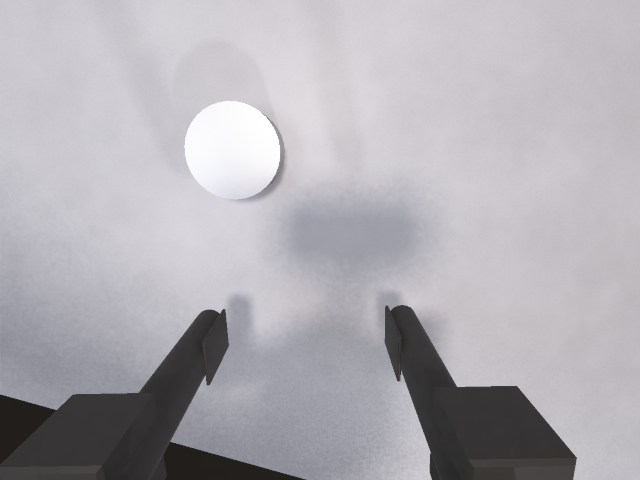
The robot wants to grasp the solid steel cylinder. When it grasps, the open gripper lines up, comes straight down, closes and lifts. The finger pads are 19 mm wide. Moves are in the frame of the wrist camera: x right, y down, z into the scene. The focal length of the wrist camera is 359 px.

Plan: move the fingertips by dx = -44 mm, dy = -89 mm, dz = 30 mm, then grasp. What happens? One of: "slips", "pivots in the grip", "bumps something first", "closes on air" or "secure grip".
secure grip

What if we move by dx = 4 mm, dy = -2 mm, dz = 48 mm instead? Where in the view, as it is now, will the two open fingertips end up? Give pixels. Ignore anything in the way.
(255, 304) and (377, 301)

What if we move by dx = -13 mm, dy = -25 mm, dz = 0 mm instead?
(200, 274) and (357, 270)
